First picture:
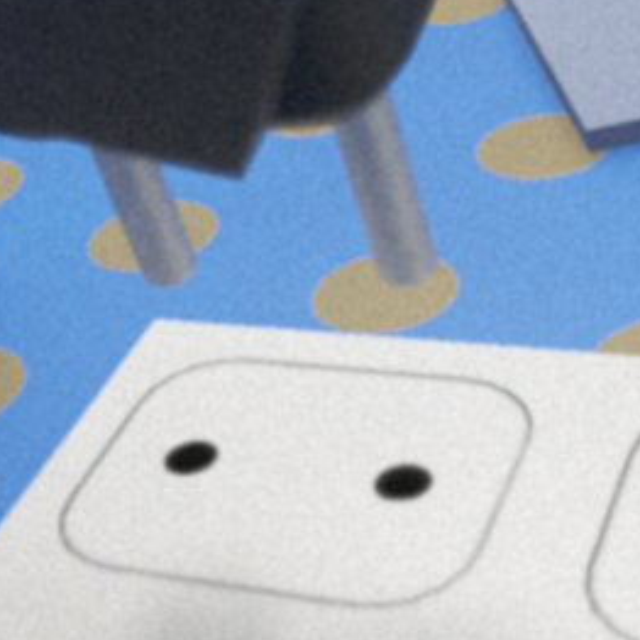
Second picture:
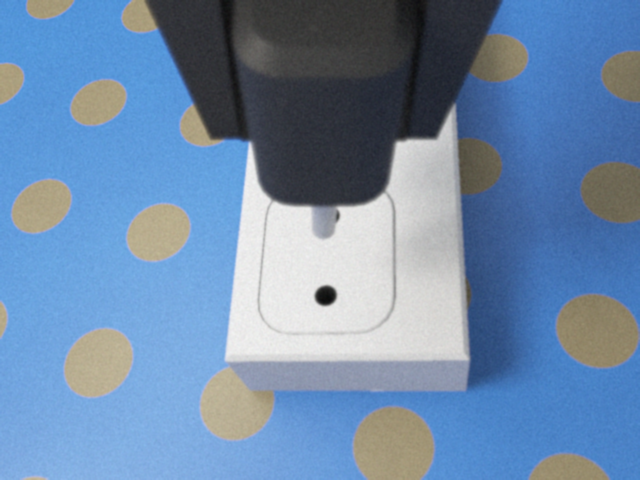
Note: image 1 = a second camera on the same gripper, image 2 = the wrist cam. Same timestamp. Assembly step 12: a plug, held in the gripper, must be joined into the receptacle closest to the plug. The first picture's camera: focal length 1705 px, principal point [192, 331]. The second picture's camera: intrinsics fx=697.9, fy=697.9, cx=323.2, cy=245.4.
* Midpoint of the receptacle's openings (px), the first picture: [293, 469]
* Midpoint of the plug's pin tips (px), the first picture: [287, 272]
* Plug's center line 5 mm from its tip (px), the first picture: [268, 220]
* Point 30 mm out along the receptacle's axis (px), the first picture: [222, 149]
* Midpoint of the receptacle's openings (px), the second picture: [327, 254]
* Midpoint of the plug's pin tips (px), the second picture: [323, 184]
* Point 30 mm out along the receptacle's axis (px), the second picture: [303, 178]
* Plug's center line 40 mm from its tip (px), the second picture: [323, 40]
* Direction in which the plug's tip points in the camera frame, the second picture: [0.00, 0.42, 0.91]
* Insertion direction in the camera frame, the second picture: [0.15, 0.46, 0.88]
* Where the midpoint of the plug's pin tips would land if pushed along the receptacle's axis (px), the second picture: [337, 236]
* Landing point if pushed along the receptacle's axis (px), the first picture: [333, 491]
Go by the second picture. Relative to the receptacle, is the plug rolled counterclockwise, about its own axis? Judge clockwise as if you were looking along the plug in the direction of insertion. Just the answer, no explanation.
Yes
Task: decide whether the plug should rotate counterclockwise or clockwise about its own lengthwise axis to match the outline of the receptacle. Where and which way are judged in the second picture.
Clockwise
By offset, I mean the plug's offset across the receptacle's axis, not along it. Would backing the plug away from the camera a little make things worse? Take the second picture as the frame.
Yes
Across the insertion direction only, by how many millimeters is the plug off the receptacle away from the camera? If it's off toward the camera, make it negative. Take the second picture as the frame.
+3 mm
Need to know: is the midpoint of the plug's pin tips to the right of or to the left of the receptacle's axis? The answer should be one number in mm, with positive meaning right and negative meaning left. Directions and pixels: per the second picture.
+3
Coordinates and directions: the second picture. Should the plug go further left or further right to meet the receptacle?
left
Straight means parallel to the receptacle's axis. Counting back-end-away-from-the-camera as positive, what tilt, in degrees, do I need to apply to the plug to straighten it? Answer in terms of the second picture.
5 degrees
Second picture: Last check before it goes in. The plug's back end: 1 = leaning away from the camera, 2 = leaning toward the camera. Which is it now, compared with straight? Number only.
2
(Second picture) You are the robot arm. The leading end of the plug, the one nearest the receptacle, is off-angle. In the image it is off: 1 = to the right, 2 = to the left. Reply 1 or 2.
2
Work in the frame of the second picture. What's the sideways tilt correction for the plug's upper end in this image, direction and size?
Left, 7°
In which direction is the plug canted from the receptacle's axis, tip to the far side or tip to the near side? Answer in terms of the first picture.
Far side
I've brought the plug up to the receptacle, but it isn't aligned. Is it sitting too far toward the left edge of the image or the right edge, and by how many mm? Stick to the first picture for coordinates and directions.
The right edge, 3 mm
